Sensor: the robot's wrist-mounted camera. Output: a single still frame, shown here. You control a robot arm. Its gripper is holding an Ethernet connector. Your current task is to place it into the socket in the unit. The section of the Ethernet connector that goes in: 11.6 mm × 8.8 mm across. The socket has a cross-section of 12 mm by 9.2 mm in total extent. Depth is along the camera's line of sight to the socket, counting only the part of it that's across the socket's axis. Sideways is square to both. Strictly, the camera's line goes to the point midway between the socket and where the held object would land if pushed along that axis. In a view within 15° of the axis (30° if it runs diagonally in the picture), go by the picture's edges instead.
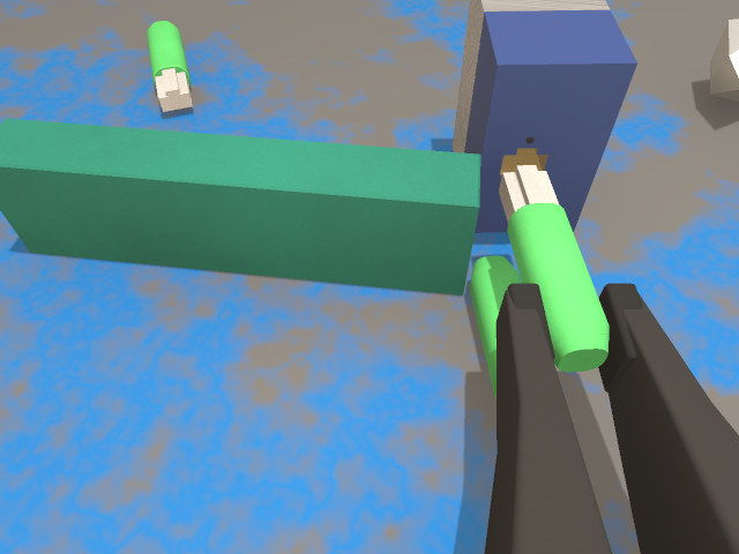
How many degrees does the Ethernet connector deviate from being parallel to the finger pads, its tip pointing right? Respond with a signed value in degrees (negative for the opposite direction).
-3.7

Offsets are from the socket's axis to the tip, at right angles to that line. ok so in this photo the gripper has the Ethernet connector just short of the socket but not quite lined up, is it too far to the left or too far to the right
too far to the left

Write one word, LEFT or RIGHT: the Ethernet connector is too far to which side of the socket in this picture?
LEFT

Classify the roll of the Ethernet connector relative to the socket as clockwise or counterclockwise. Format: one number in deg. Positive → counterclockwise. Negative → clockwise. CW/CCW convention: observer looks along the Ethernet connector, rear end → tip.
-0.8

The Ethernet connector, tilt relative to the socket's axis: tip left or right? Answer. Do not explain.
Left

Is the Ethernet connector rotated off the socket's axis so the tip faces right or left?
Left

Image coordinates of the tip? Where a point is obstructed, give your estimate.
(521, 180)

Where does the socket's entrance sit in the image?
(523, 164)

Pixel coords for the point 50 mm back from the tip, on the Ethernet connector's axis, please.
(574, 337)

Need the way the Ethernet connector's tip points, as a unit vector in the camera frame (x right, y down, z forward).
[-0.07, -0.78, 0.62]

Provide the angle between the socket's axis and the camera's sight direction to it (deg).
42.6°

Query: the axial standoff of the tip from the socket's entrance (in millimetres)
5.3 mm

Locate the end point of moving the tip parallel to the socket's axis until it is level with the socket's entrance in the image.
(518, 167)
